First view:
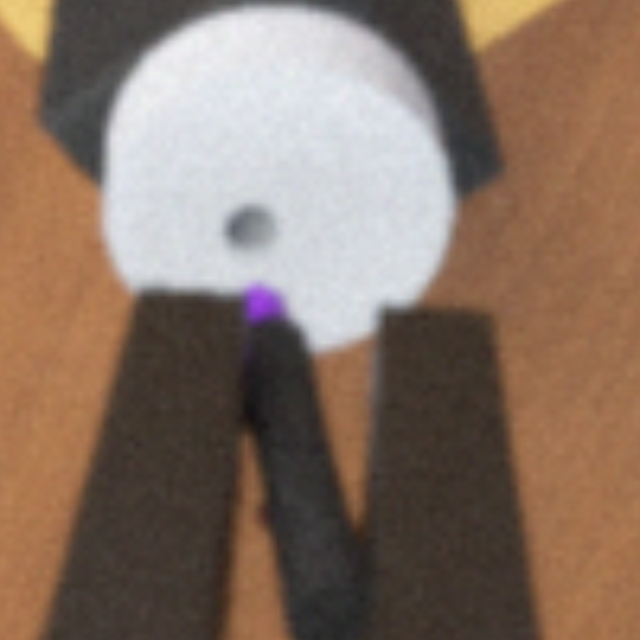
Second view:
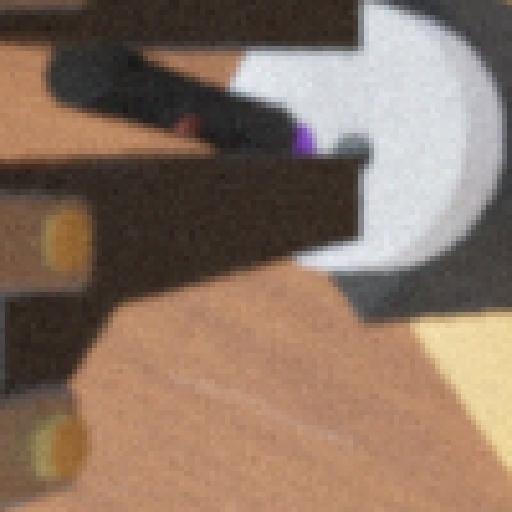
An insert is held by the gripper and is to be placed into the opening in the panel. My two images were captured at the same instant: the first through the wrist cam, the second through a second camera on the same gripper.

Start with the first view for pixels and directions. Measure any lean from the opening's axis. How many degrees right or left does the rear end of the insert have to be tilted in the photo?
6.0° left.
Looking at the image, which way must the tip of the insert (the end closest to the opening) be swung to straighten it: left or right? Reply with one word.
right
